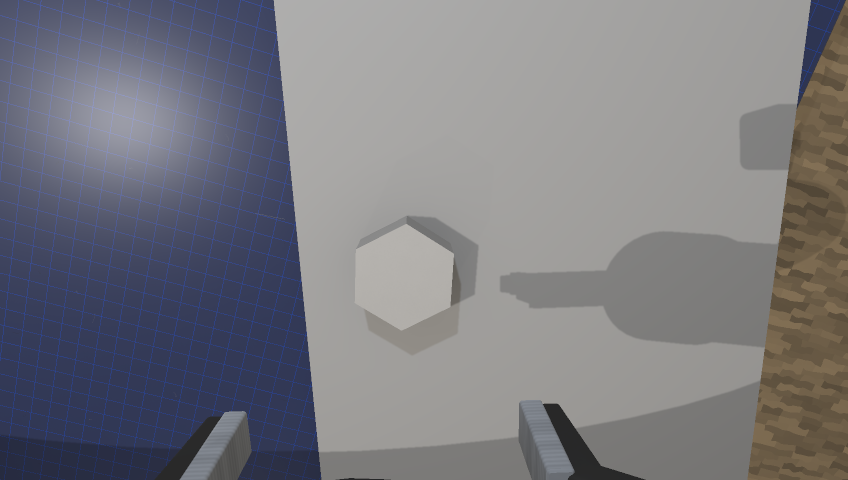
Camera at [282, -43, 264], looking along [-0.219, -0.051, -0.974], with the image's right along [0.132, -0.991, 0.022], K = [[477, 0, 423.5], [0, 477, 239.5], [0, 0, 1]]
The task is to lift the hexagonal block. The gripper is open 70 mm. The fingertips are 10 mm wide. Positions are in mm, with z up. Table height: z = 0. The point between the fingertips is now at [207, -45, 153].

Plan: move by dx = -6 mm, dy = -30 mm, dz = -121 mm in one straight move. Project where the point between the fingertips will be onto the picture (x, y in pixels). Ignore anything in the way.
[456, 300]

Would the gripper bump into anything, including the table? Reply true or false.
false
